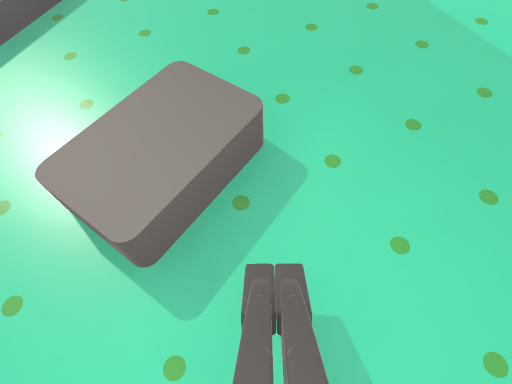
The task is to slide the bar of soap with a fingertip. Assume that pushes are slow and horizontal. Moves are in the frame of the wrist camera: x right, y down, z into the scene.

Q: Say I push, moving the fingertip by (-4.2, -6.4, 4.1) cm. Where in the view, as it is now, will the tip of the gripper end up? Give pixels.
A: (174, 108)

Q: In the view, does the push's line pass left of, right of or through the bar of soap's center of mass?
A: Right of it

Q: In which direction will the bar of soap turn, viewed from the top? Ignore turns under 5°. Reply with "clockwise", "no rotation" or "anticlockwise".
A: anticlockwise
